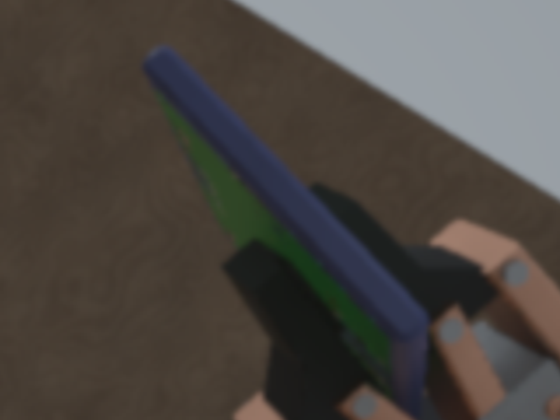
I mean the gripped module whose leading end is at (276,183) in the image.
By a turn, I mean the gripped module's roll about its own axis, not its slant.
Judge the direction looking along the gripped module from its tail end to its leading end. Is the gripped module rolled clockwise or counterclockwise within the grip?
counterclockwise
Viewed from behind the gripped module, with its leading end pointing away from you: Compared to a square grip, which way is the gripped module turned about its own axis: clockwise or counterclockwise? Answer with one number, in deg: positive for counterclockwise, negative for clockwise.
2
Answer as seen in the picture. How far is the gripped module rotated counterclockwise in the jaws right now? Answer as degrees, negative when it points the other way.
-2
